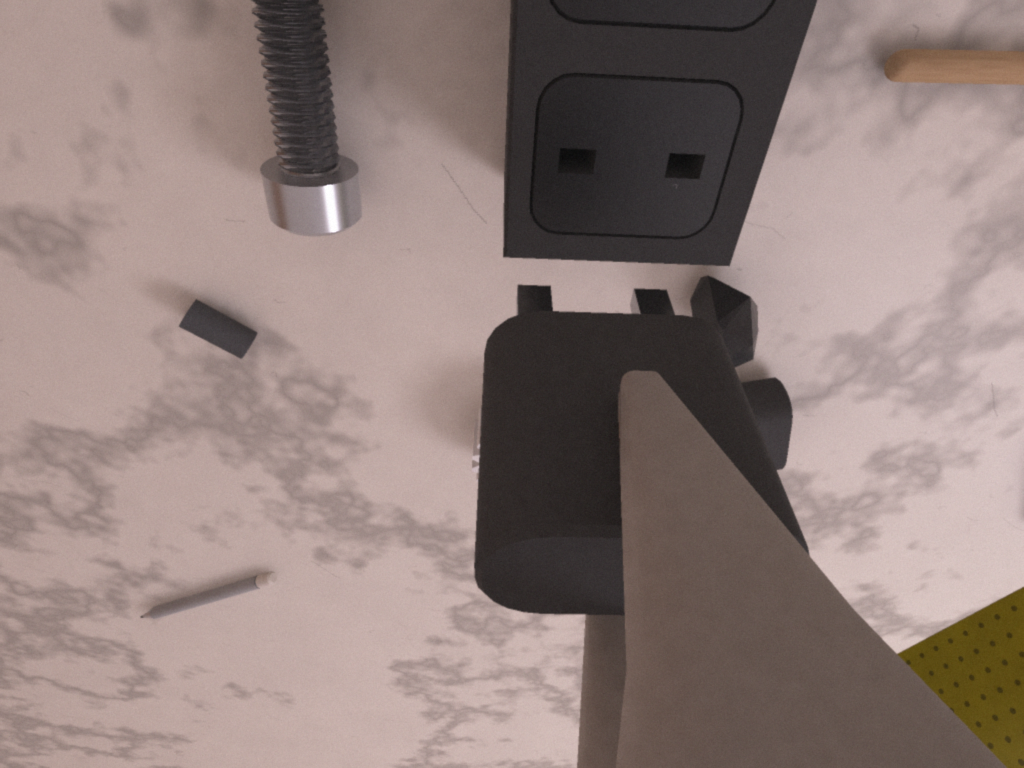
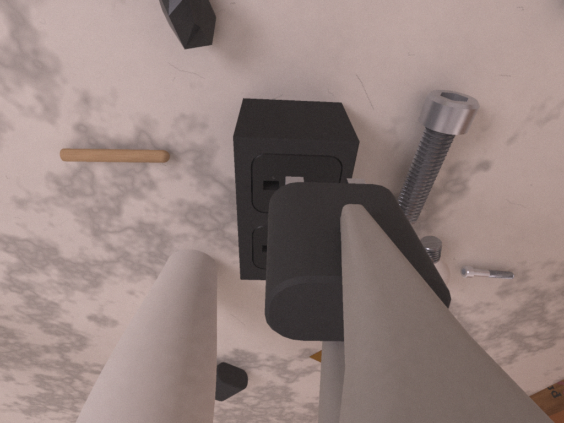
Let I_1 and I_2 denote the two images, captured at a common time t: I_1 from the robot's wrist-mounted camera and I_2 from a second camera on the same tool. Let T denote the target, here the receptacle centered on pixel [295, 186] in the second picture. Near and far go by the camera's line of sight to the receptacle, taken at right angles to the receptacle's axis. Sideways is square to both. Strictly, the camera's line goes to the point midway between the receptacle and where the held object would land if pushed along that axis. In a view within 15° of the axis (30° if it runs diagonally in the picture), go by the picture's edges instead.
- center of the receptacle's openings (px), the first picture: [631, 163]
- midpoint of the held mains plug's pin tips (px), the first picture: [590, 294]
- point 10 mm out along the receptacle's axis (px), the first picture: [639, 183]
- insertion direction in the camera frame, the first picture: [-0.01, -0.66, 0.75]
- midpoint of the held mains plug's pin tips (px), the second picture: [324, 181]
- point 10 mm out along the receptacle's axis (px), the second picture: [296, 199]
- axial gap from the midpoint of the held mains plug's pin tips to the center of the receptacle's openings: 22.4 mm
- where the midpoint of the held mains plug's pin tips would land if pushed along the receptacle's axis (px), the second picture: [318, 153]
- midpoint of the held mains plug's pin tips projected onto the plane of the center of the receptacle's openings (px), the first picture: [579, 239]

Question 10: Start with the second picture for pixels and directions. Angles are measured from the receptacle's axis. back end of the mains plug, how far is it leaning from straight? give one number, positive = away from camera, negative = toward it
-3.4°

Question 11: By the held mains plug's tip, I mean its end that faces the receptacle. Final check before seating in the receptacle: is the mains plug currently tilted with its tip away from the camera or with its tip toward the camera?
It is tilted with its tip 3.4° away from the camera.

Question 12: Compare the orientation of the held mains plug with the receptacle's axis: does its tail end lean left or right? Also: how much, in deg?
0.7° right

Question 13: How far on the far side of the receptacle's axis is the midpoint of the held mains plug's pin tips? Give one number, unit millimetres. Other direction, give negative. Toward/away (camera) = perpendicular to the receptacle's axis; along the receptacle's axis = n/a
-14.9

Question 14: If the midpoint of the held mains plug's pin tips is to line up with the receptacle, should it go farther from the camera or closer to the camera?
farther

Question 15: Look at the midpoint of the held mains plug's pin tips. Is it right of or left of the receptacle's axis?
right

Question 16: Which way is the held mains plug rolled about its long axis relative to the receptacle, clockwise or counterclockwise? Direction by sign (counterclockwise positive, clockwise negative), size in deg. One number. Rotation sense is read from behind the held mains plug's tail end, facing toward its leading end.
+0.3
